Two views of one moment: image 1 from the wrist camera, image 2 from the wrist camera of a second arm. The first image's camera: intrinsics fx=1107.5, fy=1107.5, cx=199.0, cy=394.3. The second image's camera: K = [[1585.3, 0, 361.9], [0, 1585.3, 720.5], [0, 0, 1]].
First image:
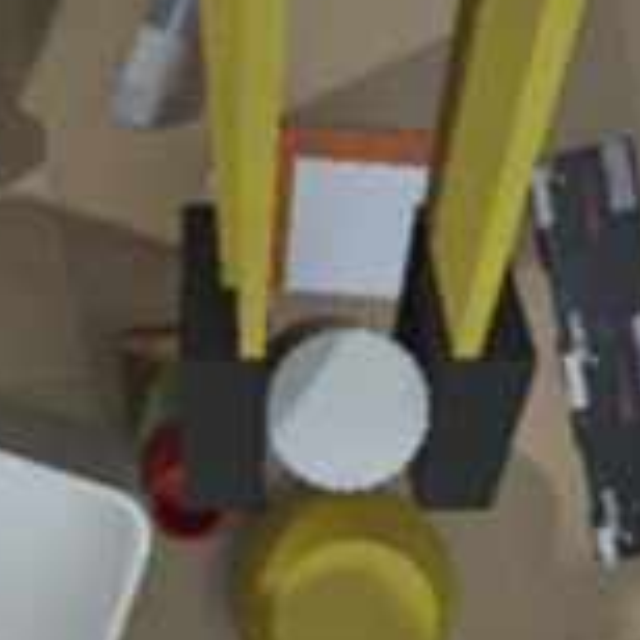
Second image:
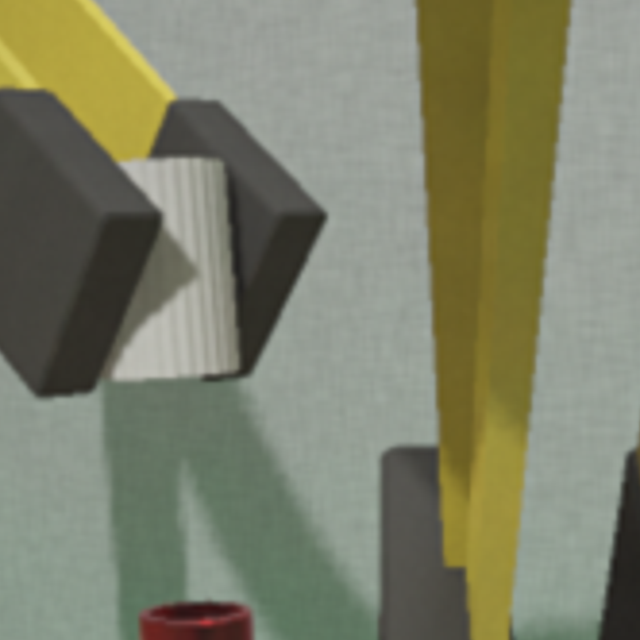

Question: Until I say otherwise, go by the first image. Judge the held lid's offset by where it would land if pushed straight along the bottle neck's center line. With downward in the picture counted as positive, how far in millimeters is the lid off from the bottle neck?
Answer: -22.5 mm
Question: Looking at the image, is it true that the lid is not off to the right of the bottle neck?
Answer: No
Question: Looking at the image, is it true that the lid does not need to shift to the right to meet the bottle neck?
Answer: Yes
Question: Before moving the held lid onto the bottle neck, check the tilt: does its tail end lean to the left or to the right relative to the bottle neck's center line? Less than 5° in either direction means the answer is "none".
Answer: none
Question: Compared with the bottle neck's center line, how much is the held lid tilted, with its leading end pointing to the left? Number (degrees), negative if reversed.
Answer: -1
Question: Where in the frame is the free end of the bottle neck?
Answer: (189, 503)
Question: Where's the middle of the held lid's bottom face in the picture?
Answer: (322, 382)
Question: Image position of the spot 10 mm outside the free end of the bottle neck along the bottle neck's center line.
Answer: (189, 520)
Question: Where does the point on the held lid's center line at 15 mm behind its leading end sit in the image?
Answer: (336, 397)
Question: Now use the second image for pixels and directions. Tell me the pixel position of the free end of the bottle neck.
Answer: (195, 611)
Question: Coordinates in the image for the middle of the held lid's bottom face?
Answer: (169, 374)
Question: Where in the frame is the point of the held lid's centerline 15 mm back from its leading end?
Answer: (158, 250)
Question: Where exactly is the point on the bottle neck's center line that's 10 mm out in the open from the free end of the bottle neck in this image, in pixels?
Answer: (190, 523)
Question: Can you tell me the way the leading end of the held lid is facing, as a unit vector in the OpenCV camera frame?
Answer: [0.06, 0.96, 0.26]
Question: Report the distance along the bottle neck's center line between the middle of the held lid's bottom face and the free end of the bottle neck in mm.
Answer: 24.9 mm
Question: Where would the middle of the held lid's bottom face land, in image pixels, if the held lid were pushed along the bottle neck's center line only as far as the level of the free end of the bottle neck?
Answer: (180, 569)
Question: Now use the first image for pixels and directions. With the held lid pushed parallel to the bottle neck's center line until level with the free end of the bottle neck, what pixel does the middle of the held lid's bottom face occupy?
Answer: (301, 359)
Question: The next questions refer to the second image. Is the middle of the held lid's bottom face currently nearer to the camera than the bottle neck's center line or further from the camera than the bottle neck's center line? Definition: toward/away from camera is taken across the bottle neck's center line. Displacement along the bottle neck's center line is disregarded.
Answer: further
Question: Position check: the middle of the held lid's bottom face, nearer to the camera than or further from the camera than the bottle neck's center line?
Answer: further
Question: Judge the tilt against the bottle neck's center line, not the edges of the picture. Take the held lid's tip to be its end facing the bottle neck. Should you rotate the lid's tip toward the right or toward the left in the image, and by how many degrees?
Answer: Toward the left, 2°
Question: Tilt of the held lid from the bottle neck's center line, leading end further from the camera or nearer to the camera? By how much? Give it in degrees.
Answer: 0°
